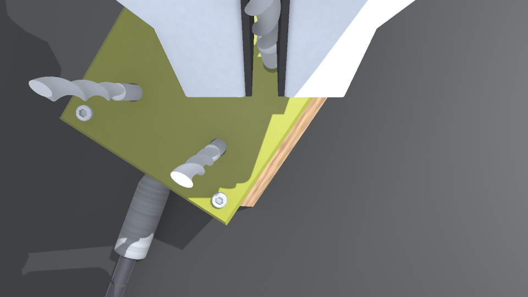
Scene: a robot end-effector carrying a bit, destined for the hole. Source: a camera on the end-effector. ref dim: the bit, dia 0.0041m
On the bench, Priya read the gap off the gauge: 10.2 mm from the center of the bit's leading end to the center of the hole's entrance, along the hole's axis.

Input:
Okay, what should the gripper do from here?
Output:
It's lined up and straight, so push it straight in.
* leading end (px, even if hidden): (272, 59)
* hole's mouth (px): (272, 63)
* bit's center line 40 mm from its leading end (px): (263, 13)
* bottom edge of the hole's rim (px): (272, 72)
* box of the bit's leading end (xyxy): [264, 52, 279, 67]
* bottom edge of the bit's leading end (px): (272, 67)
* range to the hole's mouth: 9.7 cm
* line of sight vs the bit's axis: 8°
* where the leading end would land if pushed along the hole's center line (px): (272, 63)
